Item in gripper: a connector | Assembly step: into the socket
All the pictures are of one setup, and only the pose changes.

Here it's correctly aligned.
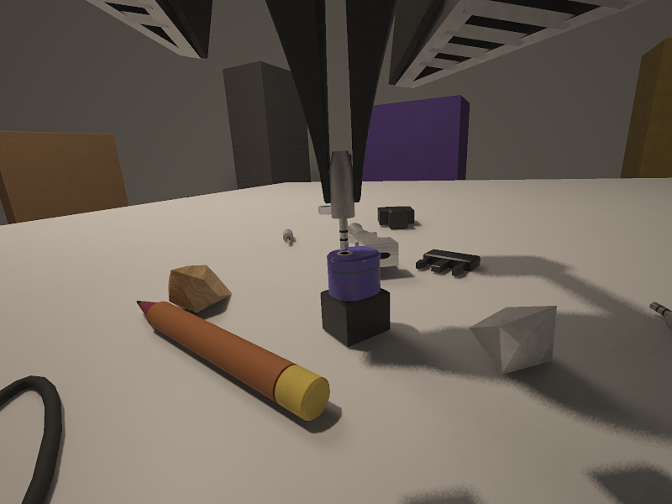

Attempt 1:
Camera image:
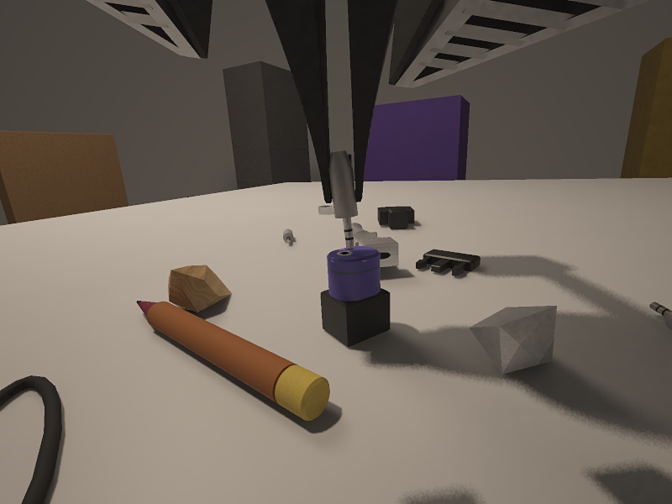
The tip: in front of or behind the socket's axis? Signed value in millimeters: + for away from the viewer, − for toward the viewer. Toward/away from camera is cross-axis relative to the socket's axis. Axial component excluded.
1.3

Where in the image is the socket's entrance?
(344, 253)

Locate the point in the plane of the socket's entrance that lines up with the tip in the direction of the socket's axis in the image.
(350, 252)

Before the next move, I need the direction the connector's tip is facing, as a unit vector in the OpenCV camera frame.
[0.13, 0.96, 0.25]

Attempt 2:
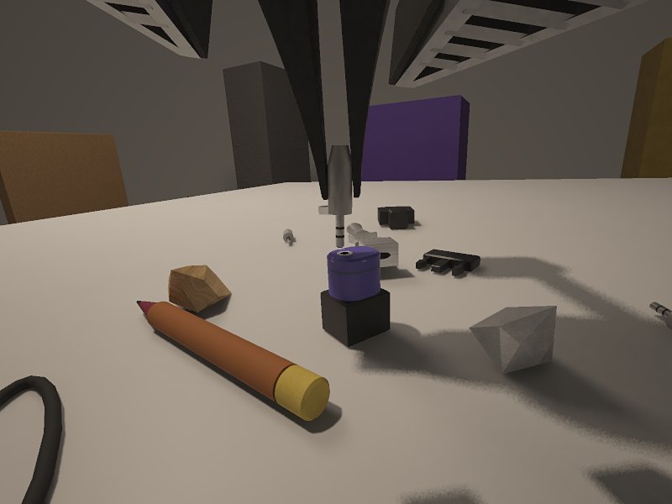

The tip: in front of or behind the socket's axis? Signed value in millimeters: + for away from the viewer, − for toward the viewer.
-2.6

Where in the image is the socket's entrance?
(344, 253)

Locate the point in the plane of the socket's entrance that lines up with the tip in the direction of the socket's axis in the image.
(340, 255)

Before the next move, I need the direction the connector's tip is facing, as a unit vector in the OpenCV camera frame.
[0.00, 0.96, 0.28]

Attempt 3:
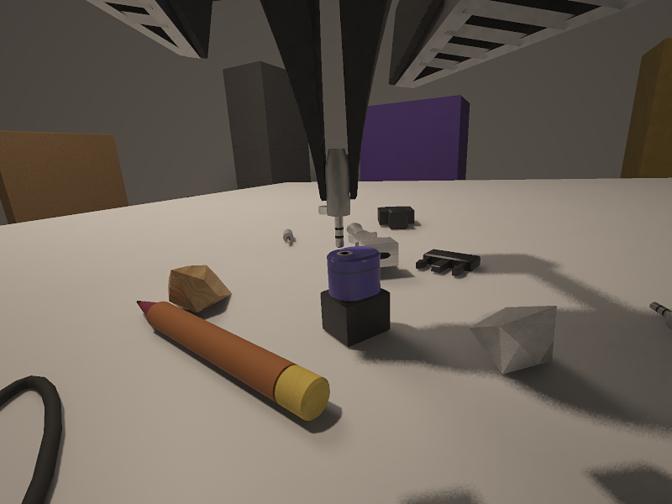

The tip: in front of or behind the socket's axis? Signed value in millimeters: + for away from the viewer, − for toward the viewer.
1.4

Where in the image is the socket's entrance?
(344, 253)

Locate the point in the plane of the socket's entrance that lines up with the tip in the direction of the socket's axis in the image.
(340, 252)

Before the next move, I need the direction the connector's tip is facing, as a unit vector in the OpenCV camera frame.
[0.03, 0.95, 0.31]
